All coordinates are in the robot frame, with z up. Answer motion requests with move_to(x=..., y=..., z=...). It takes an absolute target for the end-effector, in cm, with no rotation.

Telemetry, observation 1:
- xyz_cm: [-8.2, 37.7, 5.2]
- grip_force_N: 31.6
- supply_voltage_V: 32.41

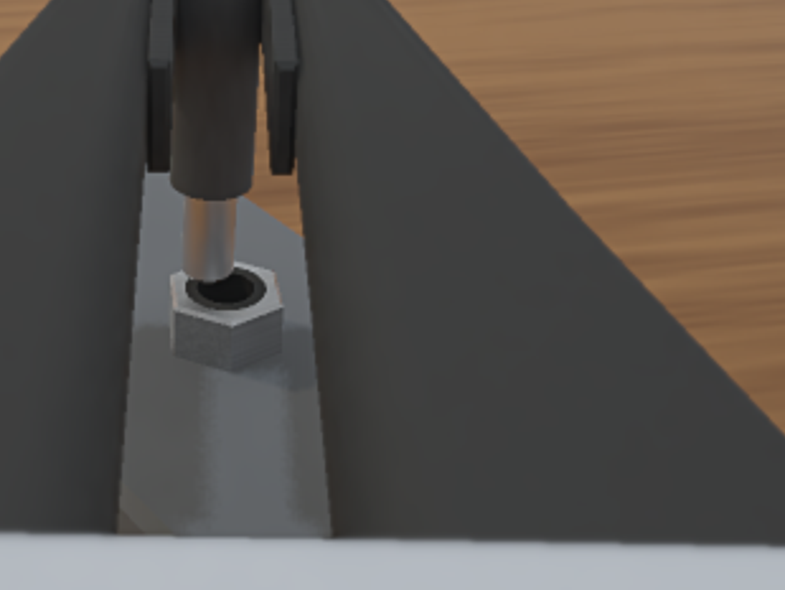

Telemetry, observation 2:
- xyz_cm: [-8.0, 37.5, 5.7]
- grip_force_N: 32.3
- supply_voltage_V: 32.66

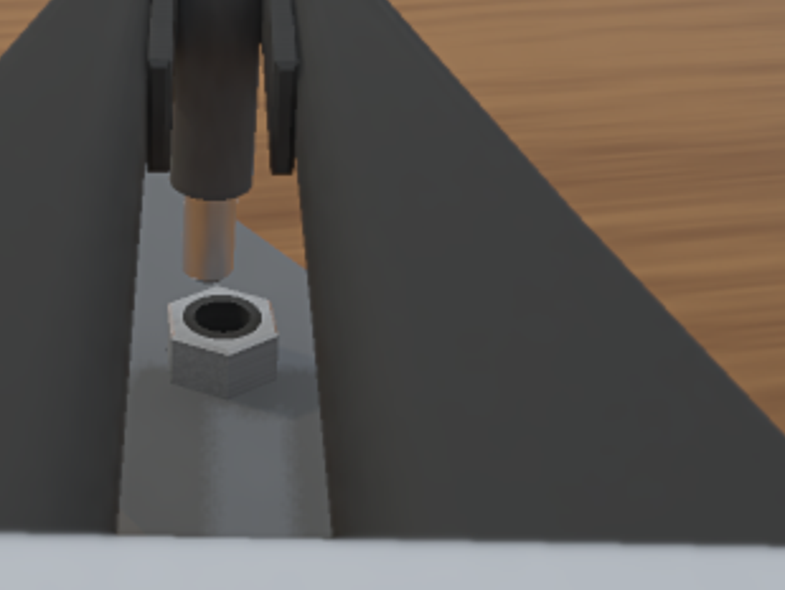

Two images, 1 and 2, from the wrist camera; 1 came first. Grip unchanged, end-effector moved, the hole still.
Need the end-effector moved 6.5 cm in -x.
move_to(x=-14.5, y=37.5, z=5.7)

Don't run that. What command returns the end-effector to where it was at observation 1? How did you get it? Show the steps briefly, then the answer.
Now at [-8.0, 37.5, 5.7]
Move by [-0.2, 0.2, -0.5]
x: -8.0 - 0.2 = -8.2
y: 37.5 + 0.2 = 37.7
z: 5.7 - 0.5 = 5.2
So: move_to(x=-8.2, y=37.7, z=5.2)
